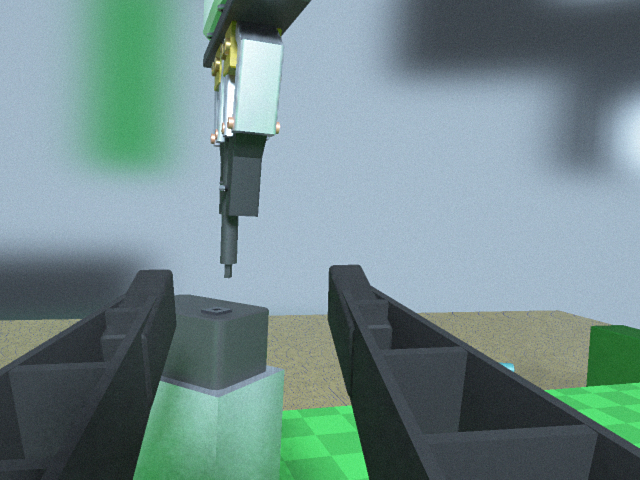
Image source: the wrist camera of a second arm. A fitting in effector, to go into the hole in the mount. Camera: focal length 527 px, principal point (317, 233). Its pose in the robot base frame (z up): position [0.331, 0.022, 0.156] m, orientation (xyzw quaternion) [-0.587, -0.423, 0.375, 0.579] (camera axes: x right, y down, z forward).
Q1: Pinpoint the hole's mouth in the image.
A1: (216, 309)

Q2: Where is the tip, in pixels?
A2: (228, 277)

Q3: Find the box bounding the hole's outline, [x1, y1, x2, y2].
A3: [211, 308, 222, 310]

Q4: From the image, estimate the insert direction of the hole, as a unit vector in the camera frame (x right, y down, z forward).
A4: [-0.05, 1.00, 0.05]

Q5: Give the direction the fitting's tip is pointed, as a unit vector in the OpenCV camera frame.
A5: [-0.04, 1.00, 0.06]

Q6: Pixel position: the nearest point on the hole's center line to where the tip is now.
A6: (218, 275)

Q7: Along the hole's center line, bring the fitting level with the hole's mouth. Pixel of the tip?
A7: (226, 312)

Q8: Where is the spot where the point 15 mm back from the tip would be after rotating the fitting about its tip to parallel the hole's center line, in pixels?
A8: (229, 241)

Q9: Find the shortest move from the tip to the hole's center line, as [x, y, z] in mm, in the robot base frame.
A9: [-6.3, -2.9, 0.0]

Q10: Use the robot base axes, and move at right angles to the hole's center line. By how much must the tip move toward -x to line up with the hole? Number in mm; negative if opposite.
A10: 6.3

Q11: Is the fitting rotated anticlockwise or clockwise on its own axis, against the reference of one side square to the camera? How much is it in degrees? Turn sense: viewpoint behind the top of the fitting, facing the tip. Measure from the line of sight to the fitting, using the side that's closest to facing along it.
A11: Unclear from this view: probably between 26° clockwise and 27° anticlockwise. I'd look again from closer, or from another side.

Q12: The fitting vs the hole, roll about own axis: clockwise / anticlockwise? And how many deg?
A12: Can't tell exactly from this view: somewhere between 19° anticlockwise and 71° anticlockwise. A closer look or another angle would help.

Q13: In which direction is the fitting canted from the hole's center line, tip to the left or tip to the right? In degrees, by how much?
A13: 0°

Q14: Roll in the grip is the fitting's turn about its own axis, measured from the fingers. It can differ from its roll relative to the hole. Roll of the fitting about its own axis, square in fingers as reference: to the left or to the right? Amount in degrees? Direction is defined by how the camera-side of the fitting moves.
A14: Hard to tell from this view: probably between 55° left and 2° left. A closer look or another angle would help.

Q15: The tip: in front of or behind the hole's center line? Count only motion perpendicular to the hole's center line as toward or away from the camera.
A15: in front

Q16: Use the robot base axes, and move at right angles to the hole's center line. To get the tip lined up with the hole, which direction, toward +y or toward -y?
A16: -y

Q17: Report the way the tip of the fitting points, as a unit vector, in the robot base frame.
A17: [-0.01, 0.01, -1.00]

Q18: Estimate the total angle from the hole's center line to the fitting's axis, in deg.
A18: 1°
